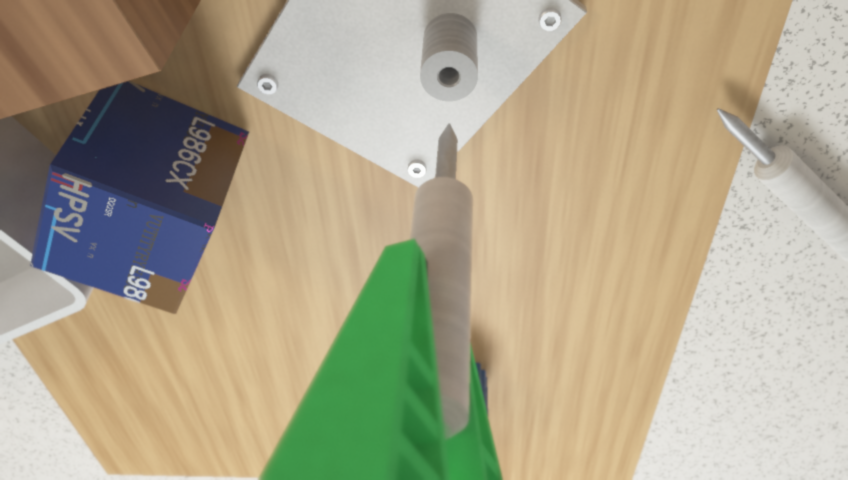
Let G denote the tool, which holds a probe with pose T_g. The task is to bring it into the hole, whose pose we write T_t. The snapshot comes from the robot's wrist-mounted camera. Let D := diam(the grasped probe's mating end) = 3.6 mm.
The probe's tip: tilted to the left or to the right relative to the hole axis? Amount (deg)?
Right, 1 deg
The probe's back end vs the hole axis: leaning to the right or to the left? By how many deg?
Left, 1 deg
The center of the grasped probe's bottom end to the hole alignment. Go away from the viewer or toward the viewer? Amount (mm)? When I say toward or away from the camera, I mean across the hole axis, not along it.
Toward, 1 mm
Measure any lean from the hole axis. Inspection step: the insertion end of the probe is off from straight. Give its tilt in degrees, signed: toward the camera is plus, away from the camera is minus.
-2°
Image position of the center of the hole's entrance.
(448, 76)
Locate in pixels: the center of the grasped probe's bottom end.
(449, 124)
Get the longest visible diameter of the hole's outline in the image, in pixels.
21 px
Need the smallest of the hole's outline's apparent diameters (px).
18 px
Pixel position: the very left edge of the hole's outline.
(438, 76)
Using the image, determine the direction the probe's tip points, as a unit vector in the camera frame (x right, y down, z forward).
[0.06, -0.67, 0.74]
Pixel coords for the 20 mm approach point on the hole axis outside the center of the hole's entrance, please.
(446, 136)
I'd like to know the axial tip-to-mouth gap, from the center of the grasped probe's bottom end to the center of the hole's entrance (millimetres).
14 mm
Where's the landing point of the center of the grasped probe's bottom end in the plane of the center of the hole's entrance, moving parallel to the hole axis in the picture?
(450, 83)
